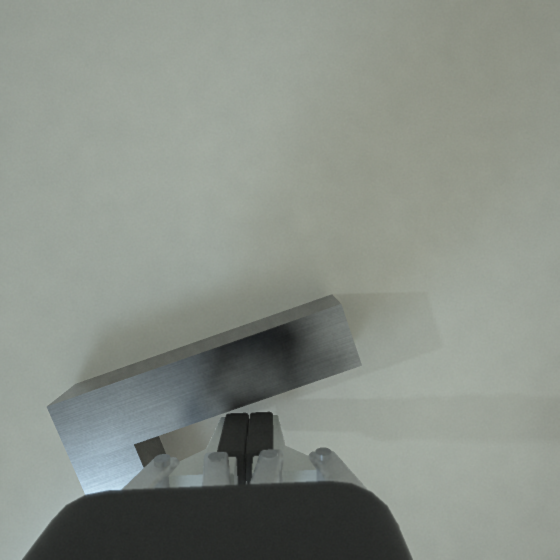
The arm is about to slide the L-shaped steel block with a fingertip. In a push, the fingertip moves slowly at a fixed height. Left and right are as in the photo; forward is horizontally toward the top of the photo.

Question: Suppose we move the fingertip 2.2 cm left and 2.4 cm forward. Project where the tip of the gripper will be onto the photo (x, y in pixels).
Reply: (185, 362)

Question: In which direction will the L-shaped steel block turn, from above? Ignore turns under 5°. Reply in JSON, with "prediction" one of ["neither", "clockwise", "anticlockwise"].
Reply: {"prediction": "anticlockwise"}

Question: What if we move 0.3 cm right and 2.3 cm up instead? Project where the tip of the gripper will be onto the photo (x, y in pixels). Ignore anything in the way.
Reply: (255, 464)
